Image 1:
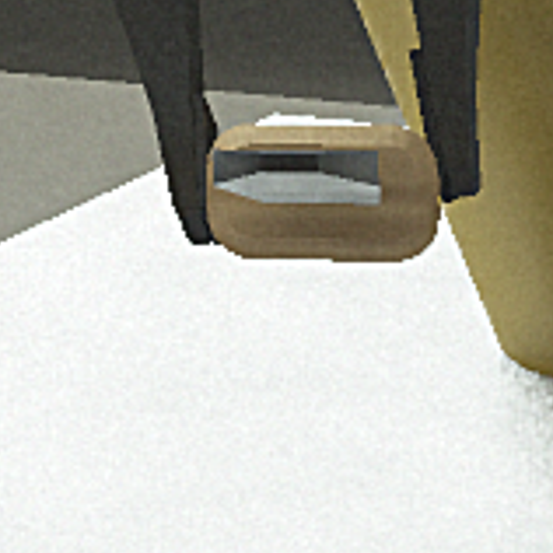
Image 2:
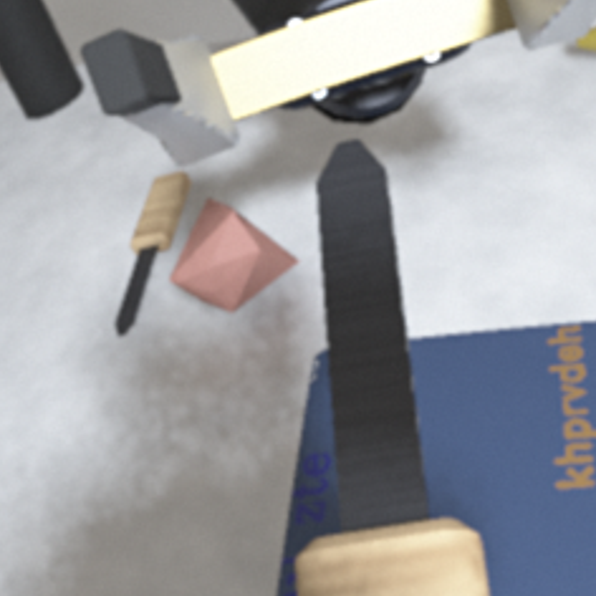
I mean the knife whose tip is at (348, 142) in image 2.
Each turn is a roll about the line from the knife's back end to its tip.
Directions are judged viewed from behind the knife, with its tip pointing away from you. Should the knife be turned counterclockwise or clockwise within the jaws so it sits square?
Clockwise
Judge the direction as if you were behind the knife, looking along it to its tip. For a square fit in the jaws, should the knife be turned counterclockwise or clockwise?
Clockwise
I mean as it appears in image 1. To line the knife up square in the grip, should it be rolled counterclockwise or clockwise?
Counterclockwise
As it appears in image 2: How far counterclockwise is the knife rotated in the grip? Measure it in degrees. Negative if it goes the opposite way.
+10
